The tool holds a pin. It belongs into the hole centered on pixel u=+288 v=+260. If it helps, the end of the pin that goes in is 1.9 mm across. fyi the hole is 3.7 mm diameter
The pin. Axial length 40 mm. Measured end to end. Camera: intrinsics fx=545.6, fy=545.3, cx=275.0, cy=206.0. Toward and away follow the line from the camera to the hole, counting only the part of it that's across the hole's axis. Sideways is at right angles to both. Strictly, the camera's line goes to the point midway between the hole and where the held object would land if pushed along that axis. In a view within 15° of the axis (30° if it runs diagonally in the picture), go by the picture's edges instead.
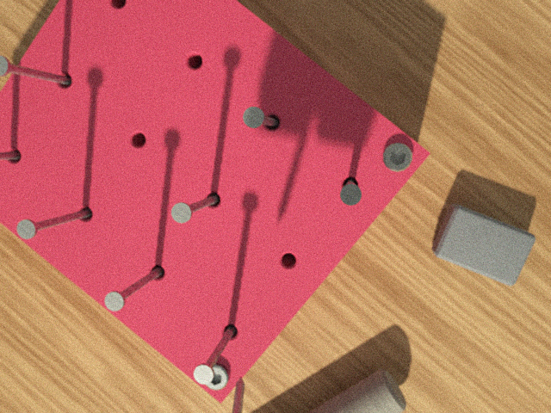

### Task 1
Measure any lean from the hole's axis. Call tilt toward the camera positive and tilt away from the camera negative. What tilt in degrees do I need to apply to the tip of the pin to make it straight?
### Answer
-3°

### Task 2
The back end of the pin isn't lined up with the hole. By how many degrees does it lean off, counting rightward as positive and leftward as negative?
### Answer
+10°

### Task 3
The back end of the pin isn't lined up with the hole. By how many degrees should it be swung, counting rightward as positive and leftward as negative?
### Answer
-10°

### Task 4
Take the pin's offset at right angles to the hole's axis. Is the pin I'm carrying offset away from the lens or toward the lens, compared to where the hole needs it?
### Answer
It's offset away from the lens.

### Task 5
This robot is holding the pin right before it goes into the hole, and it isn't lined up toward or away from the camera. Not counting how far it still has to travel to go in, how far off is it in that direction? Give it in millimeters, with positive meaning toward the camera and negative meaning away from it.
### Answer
-22.0 mm
